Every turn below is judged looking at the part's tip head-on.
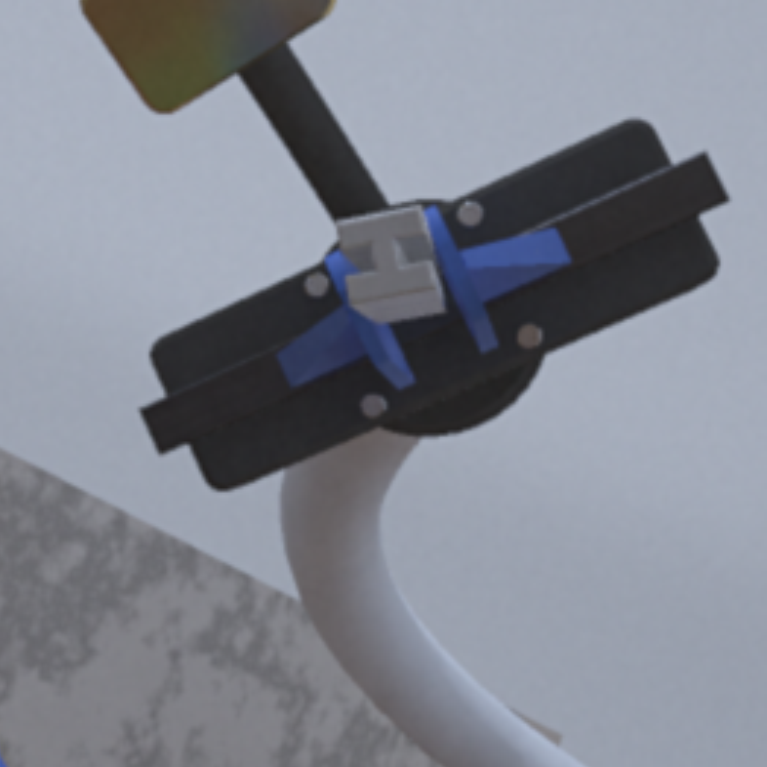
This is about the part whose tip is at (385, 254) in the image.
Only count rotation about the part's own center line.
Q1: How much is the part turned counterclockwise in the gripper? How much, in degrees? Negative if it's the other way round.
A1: -14

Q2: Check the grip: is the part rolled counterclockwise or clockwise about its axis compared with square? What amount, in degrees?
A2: 14° clockwise
